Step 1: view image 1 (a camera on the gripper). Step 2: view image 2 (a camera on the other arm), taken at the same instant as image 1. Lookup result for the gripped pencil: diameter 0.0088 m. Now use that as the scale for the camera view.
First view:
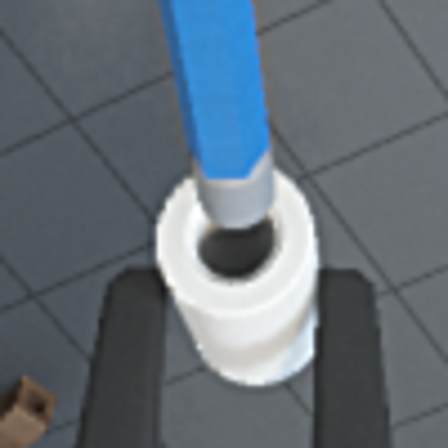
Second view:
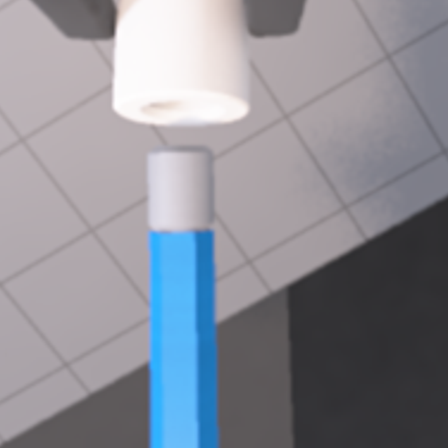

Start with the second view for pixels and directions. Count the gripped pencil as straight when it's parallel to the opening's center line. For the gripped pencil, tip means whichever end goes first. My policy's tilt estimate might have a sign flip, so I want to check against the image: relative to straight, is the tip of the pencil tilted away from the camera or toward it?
The tip is tilted toward the camera.
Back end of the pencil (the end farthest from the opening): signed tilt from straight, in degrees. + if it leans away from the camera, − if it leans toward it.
10°
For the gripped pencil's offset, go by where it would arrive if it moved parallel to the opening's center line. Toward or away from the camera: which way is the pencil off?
Away from the camera
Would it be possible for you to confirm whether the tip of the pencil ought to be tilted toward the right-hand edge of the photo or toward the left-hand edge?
It ought to be tilted toward the right-hand edge.
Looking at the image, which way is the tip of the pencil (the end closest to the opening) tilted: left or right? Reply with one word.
left
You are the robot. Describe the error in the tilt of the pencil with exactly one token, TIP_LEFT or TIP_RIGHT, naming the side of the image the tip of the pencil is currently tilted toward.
TIP_LEFT
